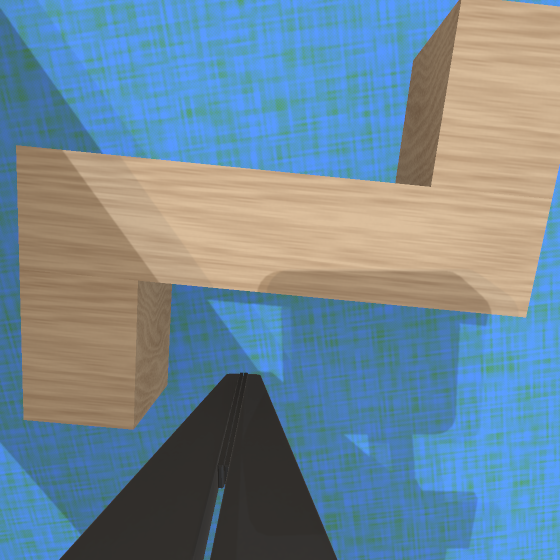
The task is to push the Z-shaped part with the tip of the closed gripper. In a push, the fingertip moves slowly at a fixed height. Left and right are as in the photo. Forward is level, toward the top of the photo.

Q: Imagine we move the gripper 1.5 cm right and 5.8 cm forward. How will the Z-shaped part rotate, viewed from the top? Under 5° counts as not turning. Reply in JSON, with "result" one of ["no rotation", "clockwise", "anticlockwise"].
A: {"result": "no rotation"}

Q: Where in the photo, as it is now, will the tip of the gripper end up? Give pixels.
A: (292, 189)

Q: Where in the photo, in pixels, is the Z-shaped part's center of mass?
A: (281, 234)
